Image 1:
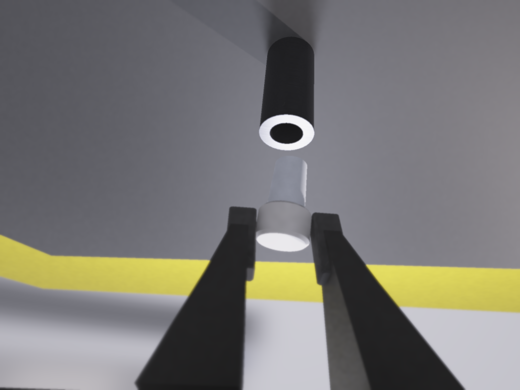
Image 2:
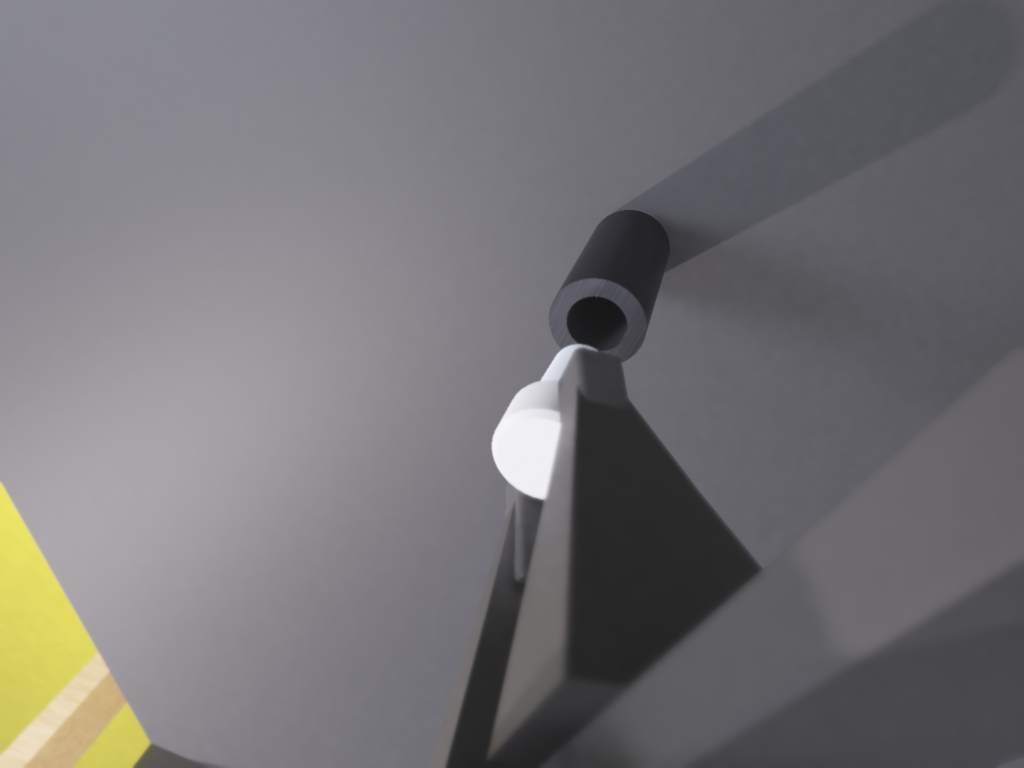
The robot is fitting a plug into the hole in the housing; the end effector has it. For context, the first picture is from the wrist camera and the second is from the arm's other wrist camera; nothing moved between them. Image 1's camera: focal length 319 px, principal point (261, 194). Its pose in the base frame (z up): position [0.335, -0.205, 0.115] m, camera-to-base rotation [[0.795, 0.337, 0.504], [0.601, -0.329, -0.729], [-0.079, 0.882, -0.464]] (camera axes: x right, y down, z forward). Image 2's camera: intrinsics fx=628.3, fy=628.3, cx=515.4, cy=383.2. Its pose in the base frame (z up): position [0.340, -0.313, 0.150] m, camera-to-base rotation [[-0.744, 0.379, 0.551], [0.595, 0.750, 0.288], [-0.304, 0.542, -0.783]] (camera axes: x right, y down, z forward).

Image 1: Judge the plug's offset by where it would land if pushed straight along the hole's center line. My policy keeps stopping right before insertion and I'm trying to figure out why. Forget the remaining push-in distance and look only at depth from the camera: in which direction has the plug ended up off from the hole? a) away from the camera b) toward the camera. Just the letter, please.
b
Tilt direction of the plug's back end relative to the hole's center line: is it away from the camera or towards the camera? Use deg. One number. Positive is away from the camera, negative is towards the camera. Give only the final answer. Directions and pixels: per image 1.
0
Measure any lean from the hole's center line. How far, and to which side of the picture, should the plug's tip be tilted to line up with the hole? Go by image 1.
4° to the left
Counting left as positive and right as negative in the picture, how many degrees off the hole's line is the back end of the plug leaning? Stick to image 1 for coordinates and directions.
4°
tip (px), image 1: (291, 165)
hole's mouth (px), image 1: (286, 133)
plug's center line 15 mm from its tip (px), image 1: (286, 204)
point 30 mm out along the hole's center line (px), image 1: (282, 208)
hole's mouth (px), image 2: (596, 324)
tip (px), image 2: (581, 370)
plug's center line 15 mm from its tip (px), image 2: (563, 413)
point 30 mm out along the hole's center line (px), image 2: (558, 410)
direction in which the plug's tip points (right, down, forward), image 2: [0.28, -0.49, 0.82]
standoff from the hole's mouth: 13.8 mm
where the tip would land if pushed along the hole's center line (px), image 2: (596, 334)
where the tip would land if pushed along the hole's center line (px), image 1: (292, 132)
